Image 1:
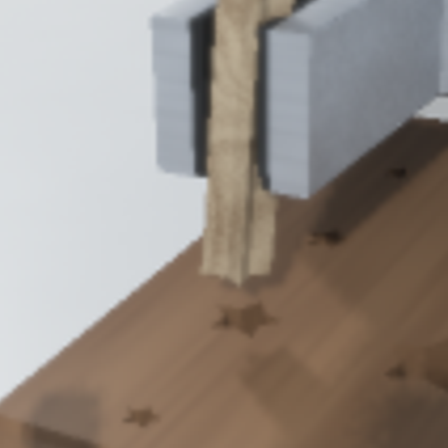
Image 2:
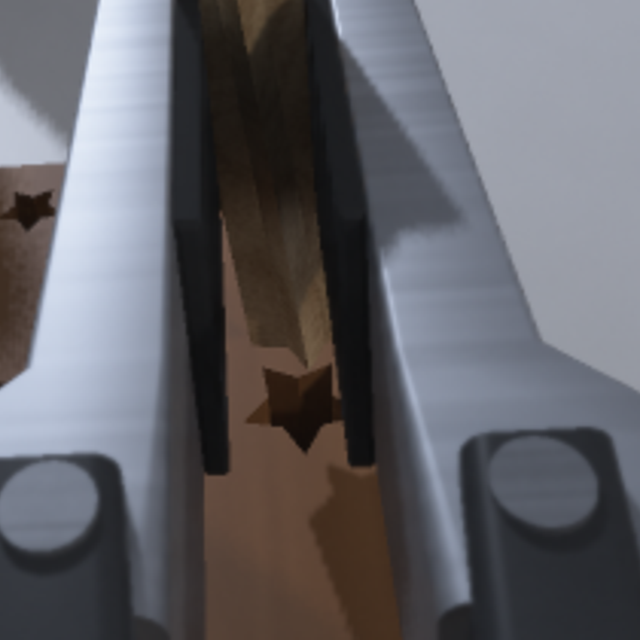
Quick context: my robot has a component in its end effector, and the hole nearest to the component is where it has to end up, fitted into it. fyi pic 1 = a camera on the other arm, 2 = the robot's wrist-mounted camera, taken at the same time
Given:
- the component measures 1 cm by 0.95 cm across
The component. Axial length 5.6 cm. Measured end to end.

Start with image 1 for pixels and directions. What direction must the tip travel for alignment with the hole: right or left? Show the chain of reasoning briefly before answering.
Tip at (234, 271), hole at (245, 318)
Gap along the axis ≈ 8.2 mm
Pushed straight in, it lands at (235, 321)
Its miss has a component of 9.9 px left
Scale that way ≈ 6.83 px/mm
Offset = 9.9 / 6.83 = 1.4 mm
Answer: right
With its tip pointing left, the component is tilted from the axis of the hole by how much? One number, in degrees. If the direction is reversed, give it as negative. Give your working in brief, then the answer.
Tip at (234, 271)
30 mm back along its center line: (247, 77)
If it were straight, that would be at (229, 74)
The difference has a component of 18.0 px right
At about 7.42 px/mm, that's 18.0 / 7.42 = 2.4 mm
Its rear end leans asin(2.4 / 30) = 5° that way, so its tip points left
Answer: +5
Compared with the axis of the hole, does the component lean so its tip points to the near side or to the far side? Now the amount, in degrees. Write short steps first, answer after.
Tip at (234, 271)
30 mm back along its center line: (247, 77)
If it were straight, that would be at (229, 74)
The difference has a component of 2.7 px to the near side
At about 2.48 px/mm, that's 2.7 / 2.48 = 1.1 mm
Its rear end leans asin(1.1 / 30) = 2° that way, so its tip points to the far side
Answer: 2 degrees to the far side
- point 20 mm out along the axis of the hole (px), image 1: (242, 194)
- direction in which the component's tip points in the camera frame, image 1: [-0.03, 0.89, 0.46]
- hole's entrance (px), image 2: (300, 403)
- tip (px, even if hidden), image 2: (305, 330)
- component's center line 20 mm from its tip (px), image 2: (273, 163)
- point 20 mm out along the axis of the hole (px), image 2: (288, 243)
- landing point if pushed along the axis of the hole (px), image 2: (309, 392)
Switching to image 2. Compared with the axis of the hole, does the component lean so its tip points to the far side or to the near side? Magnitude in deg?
0 degrees
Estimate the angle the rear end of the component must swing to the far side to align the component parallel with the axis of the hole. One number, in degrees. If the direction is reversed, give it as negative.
0
